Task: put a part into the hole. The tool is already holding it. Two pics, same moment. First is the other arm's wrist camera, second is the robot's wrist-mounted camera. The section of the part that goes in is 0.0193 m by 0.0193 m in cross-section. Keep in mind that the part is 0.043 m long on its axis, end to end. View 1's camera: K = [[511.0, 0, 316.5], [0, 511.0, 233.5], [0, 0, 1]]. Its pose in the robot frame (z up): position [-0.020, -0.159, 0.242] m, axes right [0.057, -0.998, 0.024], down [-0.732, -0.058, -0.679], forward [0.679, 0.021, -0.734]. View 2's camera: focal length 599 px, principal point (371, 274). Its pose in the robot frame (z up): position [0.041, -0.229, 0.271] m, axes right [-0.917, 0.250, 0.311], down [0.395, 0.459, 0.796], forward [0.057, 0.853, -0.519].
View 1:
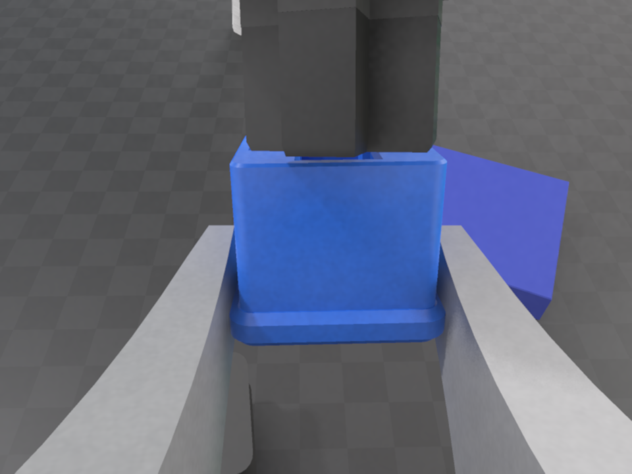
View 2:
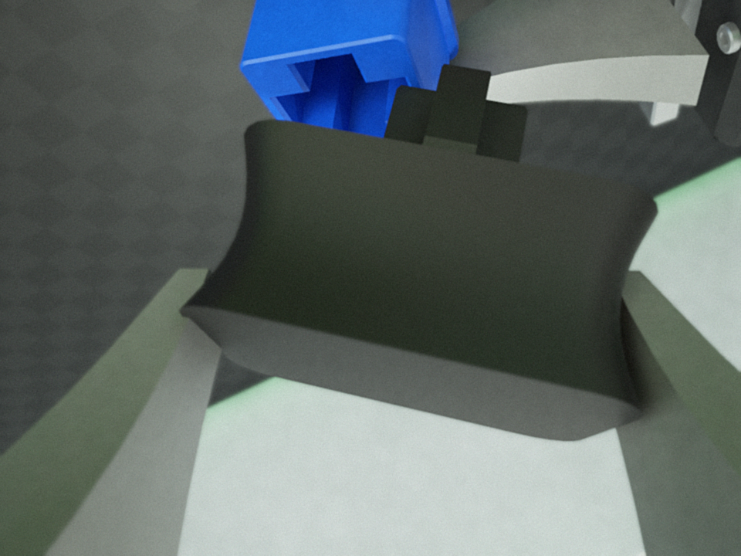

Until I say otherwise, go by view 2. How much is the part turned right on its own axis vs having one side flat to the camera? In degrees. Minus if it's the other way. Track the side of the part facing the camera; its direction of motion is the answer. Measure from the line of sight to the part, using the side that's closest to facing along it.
-1.8
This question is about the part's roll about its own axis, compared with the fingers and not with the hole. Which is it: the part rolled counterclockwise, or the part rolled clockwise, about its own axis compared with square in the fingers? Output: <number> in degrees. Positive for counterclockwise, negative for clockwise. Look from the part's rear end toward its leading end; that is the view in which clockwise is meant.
0.6
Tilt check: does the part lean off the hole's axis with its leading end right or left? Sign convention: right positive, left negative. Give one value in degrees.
7.3
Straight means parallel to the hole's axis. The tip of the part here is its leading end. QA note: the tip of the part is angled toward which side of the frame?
Right
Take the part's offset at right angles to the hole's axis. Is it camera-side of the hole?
Yes.
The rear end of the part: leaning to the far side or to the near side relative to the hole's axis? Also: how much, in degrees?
2.7 degrees to the far side
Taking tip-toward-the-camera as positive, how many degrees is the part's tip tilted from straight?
2.7 degrees
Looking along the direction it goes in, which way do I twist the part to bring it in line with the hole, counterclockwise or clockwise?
Twist it 17.3° counterclockwise.
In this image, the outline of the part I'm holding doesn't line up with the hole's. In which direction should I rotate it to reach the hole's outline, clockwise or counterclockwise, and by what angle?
Counterclockwise, 17.3°.
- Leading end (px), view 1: (342, 149)
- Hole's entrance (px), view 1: (333, 141)
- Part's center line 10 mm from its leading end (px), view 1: (342, 51)
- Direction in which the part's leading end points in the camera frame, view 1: [0.01, 0.97, 0.23]
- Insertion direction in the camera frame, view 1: [0.01, 0.93, 0.36]
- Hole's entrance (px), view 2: (347, 109)
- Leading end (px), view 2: (460, 109)
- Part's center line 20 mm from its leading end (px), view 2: (434, 225)
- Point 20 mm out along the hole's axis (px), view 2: (331, 217)
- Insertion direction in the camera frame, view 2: [0.11, -0.91, 0.39]
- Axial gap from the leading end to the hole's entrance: 2.7 mm
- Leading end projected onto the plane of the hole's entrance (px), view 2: (461, 94)
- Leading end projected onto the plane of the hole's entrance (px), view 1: (342, 174)
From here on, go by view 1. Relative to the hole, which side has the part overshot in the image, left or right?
Right
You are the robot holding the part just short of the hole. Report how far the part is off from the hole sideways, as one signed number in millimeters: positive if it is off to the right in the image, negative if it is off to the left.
+1.1 mm
